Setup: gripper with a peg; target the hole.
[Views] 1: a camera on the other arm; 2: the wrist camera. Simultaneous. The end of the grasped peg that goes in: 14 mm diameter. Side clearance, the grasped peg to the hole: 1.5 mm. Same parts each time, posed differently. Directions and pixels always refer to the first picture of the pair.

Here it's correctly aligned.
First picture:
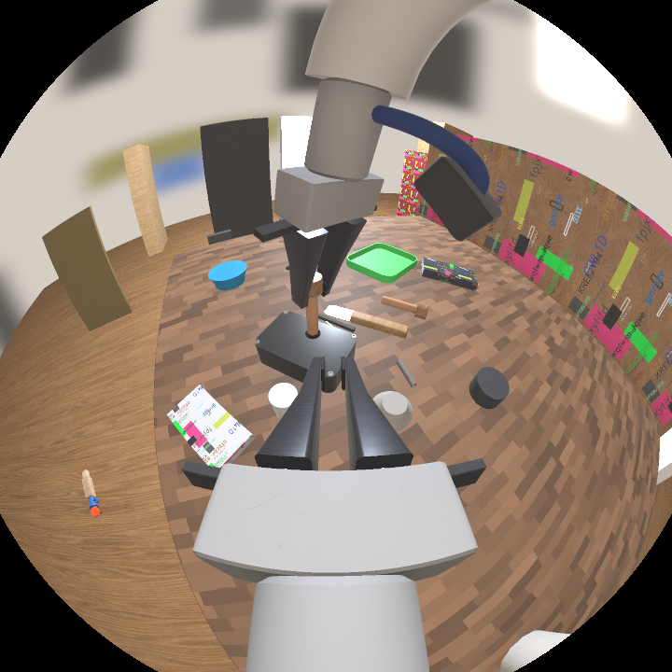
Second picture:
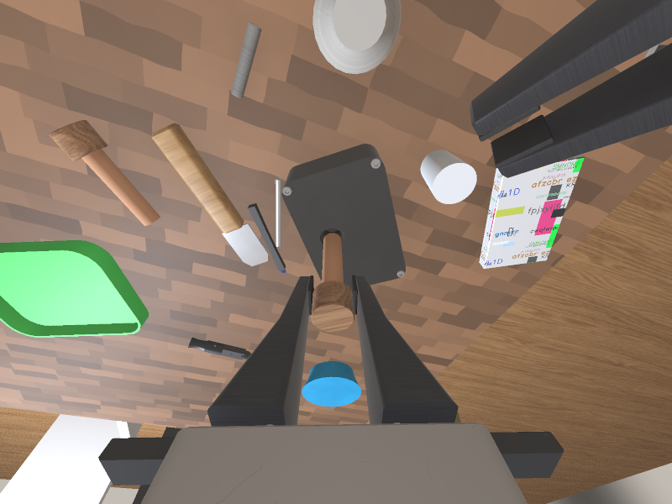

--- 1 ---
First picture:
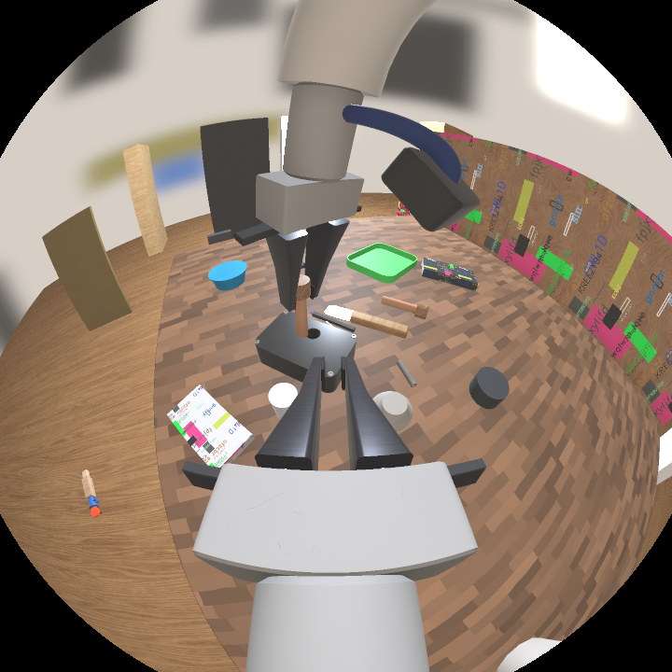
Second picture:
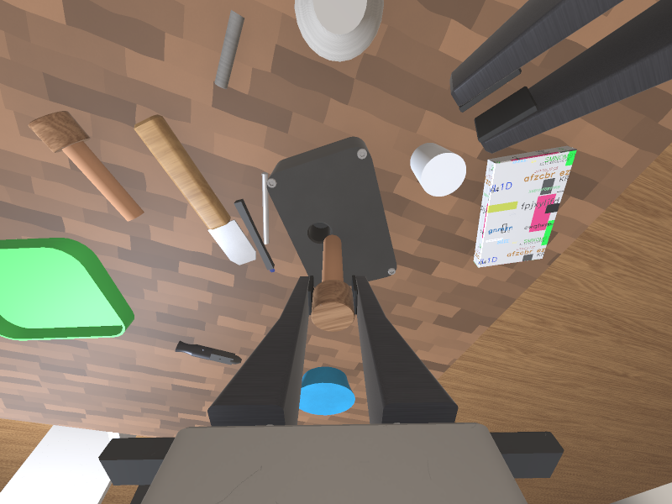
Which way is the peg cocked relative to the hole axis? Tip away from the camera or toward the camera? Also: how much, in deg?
0.1 degrees away
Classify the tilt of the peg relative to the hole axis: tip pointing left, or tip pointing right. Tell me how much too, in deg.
0.0 degrees
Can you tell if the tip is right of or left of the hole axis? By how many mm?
13 mm left
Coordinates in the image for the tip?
(302, 333)
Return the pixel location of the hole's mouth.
(312, 333)
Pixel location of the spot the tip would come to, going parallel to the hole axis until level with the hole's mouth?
(302, 333)
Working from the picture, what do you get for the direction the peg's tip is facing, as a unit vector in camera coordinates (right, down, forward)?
[-0.04, 0.71, 0.71]

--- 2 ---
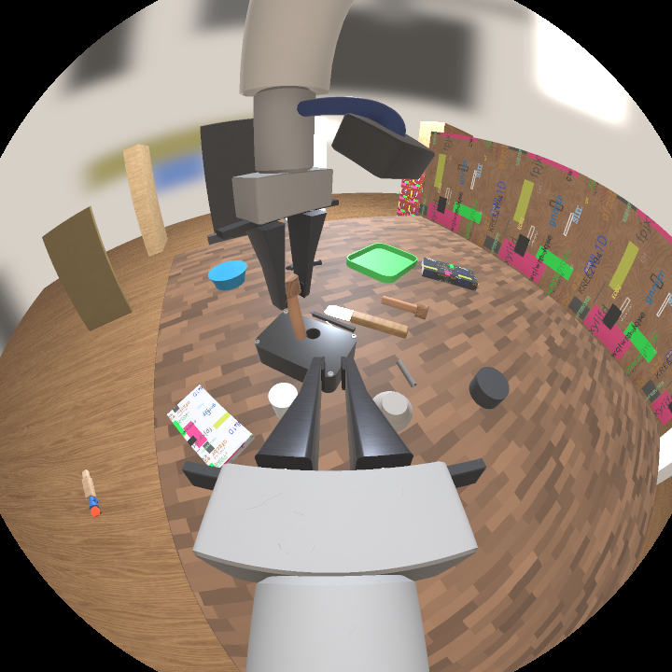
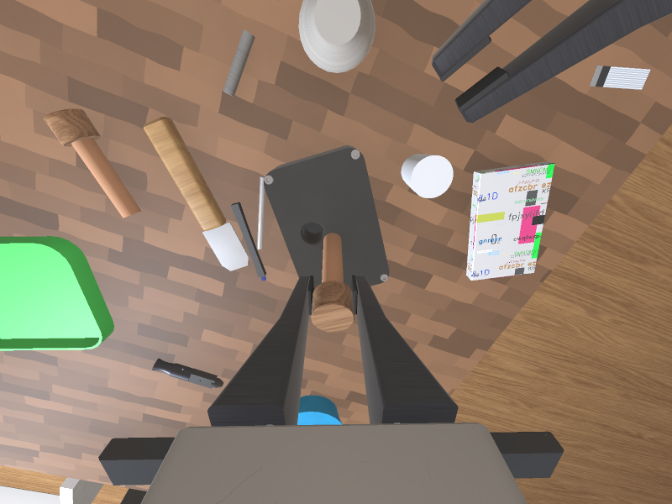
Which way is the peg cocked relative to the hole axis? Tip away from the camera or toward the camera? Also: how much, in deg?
8.9 degrees toward
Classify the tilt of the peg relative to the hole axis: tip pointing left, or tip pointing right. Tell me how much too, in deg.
7.8 degrees right
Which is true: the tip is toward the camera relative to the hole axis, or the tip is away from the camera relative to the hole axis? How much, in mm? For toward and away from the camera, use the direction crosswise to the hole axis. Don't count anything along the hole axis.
6 mm toward
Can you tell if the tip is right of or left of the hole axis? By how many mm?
15 mm left
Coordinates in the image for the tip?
(301, 336)
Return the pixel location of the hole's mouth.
(312, 333)
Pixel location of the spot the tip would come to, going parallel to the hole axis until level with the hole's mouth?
(301, 337)
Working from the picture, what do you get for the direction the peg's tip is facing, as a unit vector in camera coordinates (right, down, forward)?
[0.12, 0.79, 0.60]
